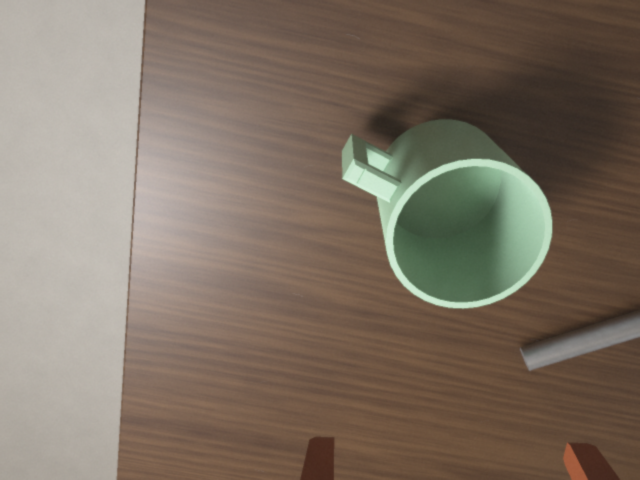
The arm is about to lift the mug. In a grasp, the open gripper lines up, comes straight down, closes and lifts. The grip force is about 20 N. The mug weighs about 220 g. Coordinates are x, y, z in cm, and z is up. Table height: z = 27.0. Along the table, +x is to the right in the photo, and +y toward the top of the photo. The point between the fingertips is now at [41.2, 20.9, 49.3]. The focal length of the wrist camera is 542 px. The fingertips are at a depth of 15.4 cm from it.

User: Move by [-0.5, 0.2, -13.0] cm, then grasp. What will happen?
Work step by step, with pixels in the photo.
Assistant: Open fingertips: [326, 244] and [457, 245]
Their height above the table: 9.2 cm
Way in: clear.
Between the pads: nothing. They close 0.6 cm short of it.
Answer: The fingers miss it, and close on air.
